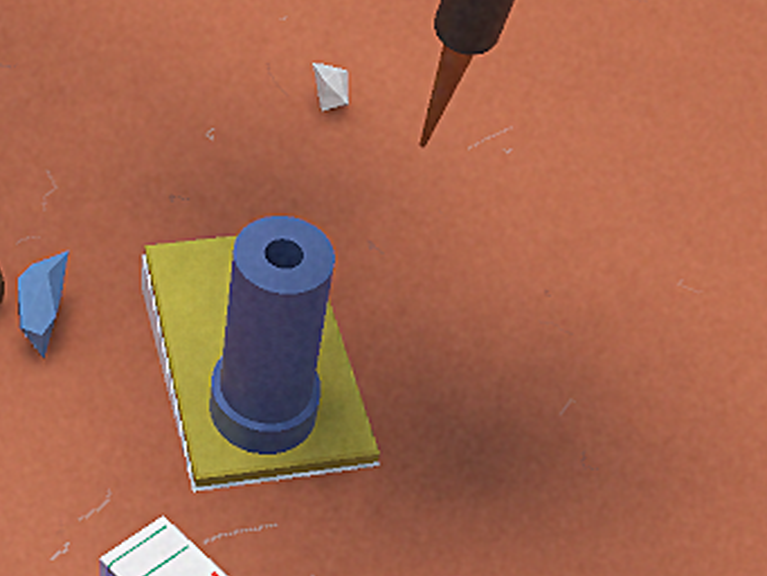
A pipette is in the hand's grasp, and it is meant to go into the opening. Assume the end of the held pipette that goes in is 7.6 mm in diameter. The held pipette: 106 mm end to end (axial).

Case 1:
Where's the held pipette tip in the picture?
(422, 144)
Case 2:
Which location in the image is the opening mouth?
(284, 253)
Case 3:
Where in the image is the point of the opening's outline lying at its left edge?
(264, 250)
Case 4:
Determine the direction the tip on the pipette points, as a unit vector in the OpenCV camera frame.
[-0.06, 0.57, 0.82]
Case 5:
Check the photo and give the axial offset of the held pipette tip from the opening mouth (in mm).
10
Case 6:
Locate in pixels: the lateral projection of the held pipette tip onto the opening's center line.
(288, 221)
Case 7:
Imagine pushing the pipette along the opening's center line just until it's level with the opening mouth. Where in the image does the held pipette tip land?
(415, 176)
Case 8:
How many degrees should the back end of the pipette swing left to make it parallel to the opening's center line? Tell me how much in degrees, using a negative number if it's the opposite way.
4
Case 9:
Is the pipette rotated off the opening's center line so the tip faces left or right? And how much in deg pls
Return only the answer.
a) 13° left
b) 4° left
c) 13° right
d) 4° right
b
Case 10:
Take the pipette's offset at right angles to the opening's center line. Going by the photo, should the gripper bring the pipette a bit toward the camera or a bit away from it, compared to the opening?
A bit toward the camera, 31 mm.
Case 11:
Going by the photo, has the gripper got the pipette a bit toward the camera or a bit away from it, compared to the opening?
A bit away from the camera, 31 mm.
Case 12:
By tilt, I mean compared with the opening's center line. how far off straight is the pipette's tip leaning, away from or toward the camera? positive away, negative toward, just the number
+14°
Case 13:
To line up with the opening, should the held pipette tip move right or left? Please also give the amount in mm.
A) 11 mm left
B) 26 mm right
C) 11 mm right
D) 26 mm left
D
